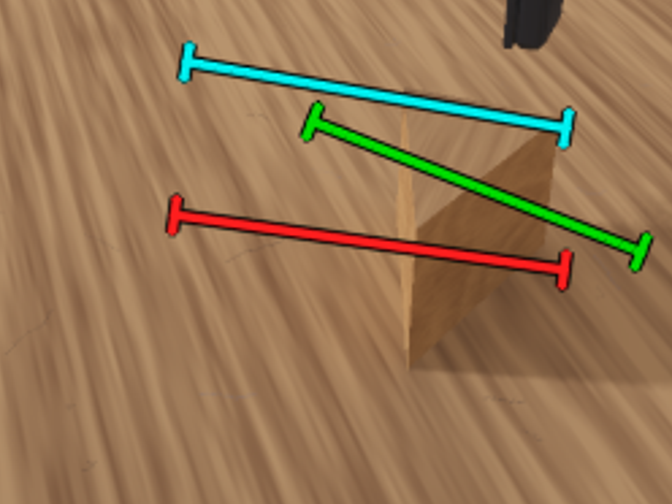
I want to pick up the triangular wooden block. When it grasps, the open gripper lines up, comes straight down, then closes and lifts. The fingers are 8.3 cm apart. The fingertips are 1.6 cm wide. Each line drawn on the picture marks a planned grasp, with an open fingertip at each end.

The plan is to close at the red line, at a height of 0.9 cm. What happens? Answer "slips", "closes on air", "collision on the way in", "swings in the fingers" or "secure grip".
secure grip
